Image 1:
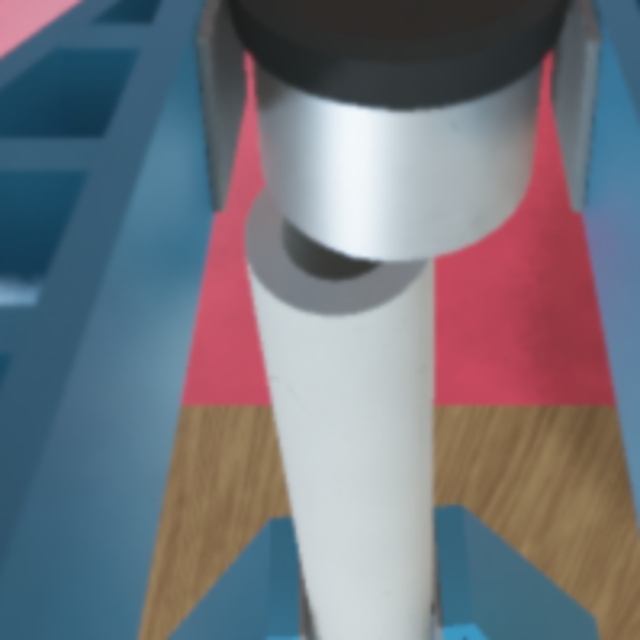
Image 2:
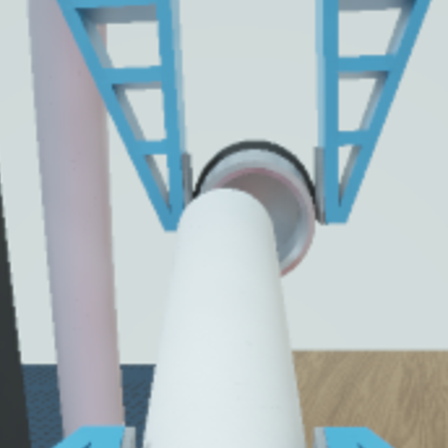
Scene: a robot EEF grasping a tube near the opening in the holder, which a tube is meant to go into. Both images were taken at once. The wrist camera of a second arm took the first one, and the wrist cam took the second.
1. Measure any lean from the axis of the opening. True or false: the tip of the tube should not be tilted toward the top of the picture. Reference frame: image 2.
True
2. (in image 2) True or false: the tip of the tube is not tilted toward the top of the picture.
False
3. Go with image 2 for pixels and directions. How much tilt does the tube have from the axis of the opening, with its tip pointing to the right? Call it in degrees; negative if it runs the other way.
-2
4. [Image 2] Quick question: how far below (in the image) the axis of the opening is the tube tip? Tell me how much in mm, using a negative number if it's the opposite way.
0.4
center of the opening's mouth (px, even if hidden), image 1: (397, 147)
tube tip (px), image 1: (339, 228)
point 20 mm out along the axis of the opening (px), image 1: (395, 276)
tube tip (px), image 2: (225, 237)
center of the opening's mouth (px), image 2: (254, 223)
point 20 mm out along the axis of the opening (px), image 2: (254, 244)
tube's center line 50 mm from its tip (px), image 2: (225, 333)
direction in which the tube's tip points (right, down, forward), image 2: [-0.01, -0.48, 0.87]
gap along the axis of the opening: 12.2 mm
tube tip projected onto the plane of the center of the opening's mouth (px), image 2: (227, 225)
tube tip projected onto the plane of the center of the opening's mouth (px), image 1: (336, 146)
